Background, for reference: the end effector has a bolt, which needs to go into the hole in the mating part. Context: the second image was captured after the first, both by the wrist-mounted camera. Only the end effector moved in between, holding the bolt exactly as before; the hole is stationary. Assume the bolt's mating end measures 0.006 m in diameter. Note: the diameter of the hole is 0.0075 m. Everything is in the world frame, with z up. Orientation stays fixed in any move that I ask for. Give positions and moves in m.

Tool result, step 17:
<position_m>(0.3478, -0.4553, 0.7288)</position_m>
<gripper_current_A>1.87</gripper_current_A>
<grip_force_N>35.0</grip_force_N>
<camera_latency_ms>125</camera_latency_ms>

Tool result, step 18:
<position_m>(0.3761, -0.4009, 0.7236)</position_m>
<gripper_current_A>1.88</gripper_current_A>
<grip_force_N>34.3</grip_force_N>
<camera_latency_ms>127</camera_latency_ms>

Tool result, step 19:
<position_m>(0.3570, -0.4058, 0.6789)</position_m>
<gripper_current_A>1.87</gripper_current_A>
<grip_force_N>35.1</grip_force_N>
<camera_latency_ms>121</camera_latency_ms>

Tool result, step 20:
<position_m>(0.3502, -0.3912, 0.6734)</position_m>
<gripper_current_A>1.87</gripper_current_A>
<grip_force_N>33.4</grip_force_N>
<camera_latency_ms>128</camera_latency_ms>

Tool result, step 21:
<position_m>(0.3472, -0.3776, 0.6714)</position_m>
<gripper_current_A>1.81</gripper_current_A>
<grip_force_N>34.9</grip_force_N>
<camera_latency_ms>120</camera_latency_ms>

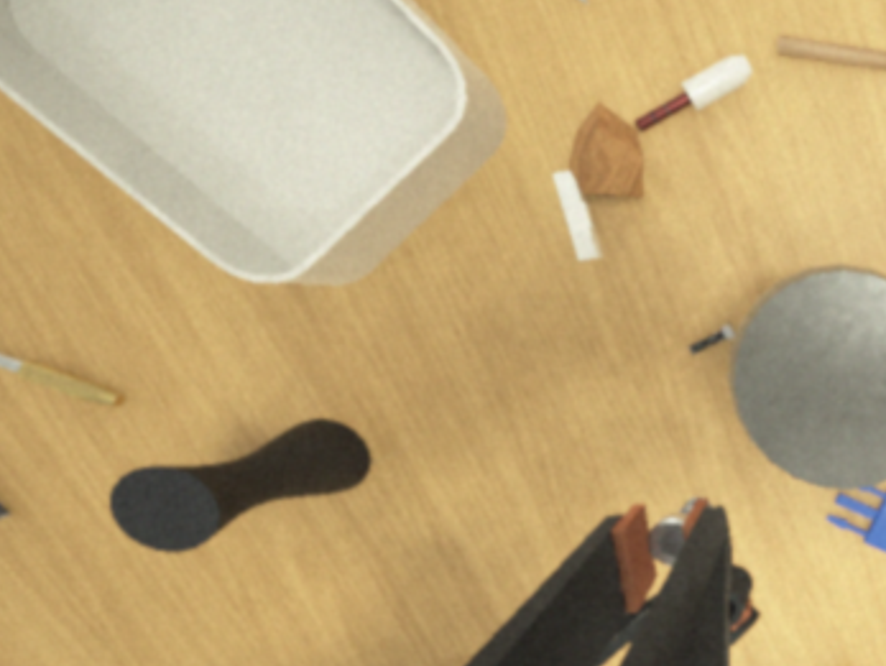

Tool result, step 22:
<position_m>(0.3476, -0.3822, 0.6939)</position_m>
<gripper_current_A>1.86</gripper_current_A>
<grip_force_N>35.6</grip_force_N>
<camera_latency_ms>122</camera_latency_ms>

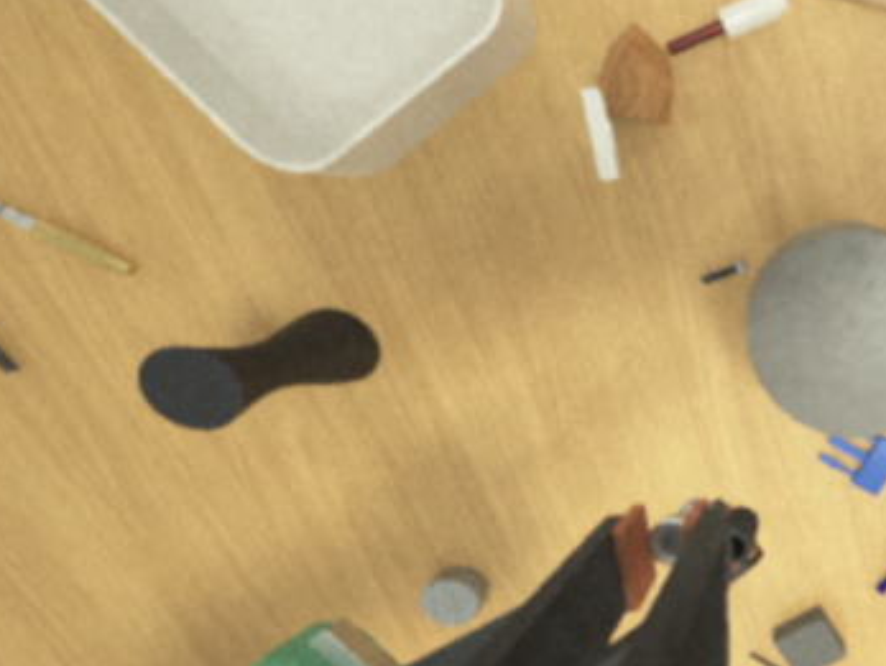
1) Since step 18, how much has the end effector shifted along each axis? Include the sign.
(-0.0285, 0.0187, -0.0297)
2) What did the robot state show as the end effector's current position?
(0.3476, -0.3822, 0.6939)
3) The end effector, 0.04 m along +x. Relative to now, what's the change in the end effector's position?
(0.0400, 0.0000, 0.0000)
